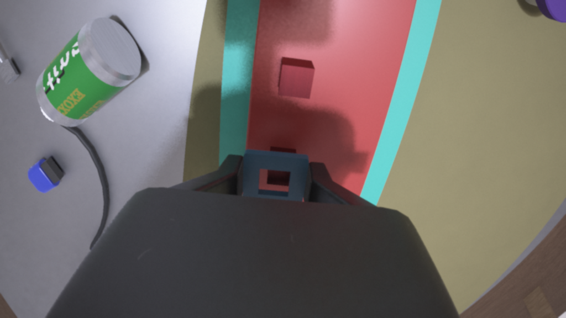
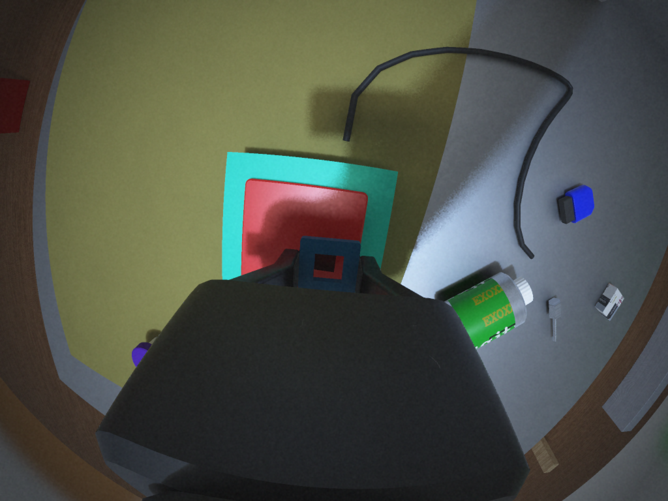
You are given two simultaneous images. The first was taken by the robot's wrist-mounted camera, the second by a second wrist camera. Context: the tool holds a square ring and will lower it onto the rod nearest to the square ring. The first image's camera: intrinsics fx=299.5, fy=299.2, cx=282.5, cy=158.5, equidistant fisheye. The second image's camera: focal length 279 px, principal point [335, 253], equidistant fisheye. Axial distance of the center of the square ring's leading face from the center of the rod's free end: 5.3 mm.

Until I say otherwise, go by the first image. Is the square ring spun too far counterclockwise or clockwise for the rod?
Counterclockwise
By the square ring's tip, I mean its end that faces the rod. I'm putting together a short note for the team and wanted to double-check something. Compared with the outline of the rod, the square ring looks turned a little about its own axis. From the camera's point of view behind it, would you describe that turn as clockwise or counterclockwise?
Counterclockwise
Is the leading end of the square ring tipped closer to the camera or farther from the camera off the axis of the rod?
Farther
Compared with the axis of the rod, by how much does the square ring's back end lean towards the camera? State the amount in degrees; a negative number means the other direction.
3
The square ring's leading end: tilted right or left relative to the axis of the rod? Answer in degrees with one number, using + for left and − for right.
-2
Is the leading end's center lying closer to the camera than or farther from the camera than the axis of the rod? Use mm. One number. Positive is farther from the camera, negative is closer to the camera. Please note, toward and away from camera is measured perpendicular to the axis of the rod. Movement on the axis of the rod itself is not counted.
-1.7
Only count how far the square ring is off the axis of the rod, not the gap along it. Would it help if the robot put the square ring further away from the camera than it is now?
Yes
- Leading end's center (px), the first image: [274, 178]
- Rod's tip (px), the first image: [281, 174]
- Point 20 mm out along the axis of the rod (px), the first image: [281, 201]
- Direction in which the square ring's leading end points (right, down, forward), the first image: [0.03, -0.50, 0.87]
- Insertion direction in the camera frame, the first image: [-0.01, -0.54, 0.84]
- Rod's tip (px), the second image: [322, 258]
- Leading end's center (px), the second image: [328, 265]
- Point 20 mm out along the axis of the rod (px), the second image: [319, 272]
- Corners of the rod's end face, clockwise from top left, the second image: [311, 244], [337, 248], [333, 272], [308, 268]
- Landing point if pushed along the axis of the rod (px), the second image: [329, 261]
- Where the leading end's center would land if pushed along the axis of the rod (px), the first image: [274, 171]
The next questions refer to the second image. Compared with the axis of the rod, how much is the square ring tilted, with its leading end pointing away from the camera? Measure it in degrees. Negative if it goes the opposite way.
-2
